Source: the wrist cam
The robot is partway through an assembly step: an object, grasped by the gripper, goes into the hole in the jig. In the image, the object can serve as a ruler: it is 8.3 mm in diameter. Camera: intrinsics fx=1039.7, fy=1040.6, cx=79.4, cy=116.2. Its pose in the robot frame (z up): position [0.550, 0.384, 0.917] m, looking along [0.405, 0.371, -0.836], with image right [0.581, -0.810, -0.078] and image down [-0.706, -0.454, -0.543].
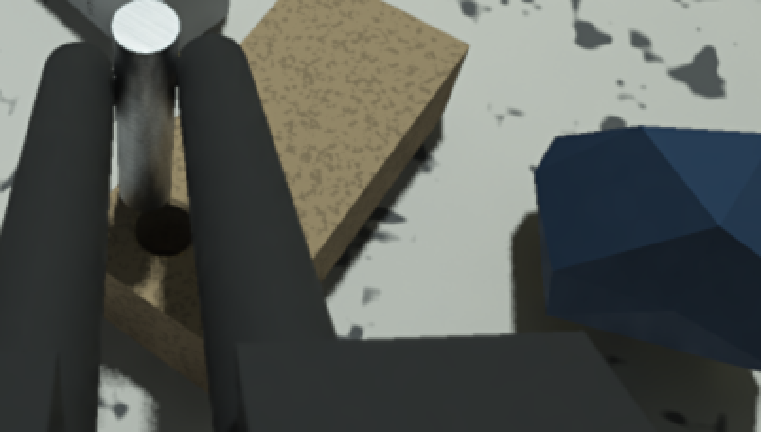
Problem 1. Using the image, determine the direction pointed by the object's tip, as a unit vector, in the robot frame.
[-0.01, 0.02, -1.00]
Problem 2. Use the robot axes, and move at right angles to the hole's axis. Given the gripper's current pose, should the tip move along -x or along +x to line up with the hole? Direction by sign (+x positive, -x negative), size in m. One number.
-0.0035
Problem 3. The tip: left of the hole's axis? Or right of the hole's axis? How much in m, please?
0.0028 m left
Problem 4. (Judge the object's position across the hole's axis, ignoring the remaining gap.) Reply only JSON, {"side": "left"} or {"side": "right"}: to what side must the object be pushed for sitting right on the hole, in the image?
{"side": "right"}
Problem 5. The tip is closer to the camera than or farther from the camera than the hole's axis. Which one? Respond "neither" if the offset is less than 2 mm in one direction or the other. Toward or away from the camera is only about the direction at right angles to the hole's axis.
Farther
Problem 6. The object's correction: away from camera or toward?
Toward the camera.
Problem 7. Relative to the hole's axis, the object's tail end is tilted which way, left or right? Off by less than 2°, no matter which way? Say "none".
none
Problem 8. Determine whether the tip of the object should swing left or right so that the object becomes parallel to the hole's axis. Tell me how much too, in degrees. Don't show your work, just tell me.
1° right
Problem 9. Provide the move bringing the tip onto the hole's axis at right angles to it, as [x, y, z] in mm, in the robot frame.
[-3.5, -5.8, 0.0]
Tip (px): x=145, y=188
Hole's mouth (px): x=164, y=227
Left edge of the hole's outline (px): x=134, y=228
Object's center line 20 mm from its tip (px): x=145, y=119
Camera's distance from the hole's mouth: 16.2 cm
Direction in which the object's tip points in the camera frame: [0.05, 0.54, 0.84]
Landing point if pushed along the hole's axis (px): x=145, y=192
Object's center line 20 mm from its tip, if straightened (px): x=141, y=119
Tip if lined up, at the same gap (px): x=164, y=223
